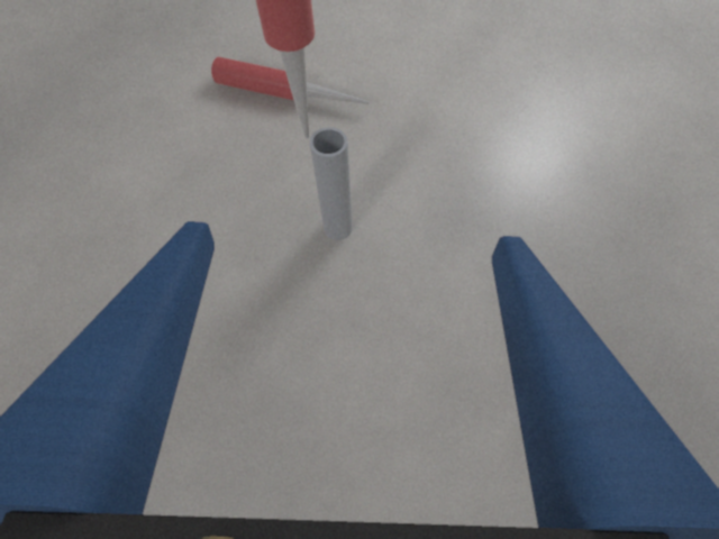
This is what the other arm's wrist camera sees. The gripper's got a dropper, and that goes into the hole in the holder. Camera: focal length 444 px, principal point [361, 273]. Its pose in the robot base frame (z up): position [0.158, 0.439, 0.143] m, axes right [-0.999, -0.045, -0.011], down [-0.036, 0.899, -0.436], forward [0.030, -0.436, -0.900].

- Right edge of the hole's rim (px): [344, 139]
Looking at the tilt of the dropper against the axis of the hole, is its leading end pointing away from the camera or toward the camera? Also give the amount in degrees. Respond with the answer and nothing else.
0°
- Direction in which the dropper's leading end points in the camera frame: [0.01, 0.44, 0.90]
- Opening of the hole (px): [328, 141]
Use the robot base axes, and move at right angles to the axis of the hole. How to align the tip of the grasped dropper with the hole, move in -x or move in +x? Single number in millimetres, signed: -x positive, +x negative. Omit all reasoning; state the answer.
10.1
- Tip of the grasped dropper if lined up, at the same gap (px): [328, 138]
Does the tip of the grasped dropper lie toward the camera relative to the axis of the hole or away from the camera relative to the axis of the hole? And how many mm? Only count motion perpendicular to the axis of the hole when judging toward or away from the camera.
Away, 2.4 mm
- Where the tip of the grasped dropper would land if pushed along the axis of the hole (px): [307, 140]
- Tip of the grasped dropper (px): [307, 136]
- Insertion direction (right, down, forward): [0.01, 0.44, 0.90]
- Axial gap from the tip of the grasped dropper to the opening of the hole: 2.3 mm
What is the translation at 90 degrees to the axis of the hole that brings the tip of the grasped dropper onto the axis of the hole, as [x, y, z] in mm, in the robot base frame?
[-10.1, 0.5, 0.0]
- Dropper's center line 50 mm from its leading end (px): [290, 41]
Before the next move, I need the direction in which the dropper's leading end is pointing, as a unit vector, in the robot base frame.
[0.00, 0.00, -1.00]
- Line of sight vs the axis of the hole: 43°
